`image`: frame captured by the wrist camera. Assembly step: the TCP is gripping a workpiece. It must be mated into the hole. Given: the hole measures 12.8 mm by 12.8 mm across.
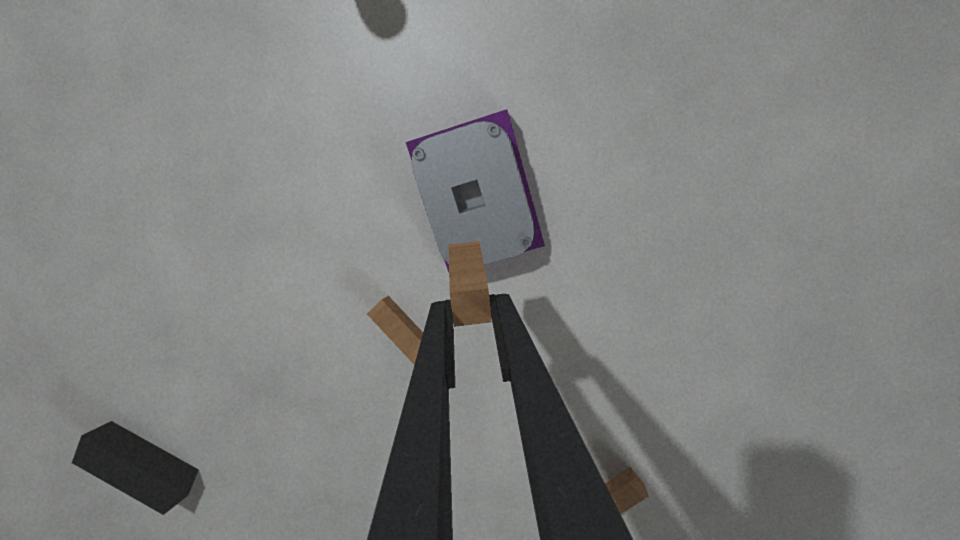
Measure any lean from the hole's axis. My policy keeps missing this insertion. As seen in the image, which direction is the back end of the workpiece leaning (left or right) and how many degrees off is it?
Right, 9 degrees
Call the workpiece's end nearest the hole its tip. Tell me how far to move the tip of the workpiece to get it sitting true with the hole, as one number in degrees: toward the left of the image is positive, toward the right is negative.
-9°
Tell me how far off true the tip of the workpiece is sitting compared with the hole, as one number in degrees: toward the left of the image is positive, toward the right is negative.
9°
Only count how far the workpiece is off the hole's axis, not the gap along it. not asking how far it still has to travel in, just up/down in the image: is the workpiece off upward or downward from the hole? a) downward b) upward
a
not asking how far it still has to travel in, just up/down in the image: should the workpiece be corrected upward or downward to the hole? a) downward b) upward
b
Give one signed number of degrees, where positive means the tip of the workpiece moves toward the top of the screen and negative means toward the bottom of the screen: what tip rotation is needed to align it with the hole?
-9
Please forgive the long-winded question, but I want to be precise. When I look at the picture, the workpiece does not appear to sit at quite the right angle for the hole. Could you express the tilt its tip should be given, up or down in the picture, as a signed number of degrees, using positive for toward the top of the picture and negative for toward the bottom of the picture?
-9°
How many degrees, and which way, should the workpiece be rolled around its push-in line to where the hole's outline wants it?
12° counterclockwise.
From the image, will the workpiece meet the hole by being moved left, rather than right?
Yes
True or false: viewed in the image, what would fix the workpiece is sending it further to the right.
False
